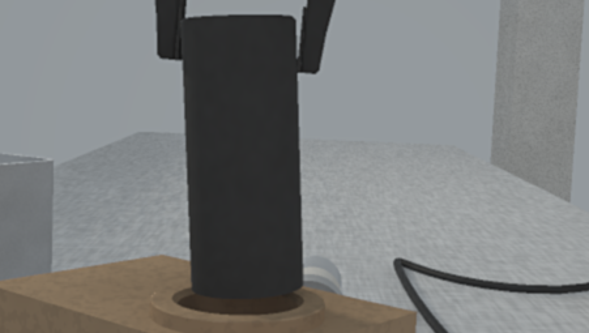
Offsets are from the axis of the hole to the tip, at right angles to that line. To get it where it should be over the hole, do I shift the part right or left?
left
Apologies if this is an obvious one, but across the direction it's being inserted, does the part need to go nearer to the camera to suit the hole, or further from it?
nearer
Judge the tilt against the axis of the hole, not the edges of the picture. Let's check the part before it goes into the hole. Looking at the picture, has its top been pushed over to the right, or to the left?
Left
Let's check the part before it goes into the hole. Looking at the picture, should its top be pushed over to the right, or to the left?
Right
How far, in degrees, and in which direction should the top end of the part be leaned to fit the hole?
4.1° to the right
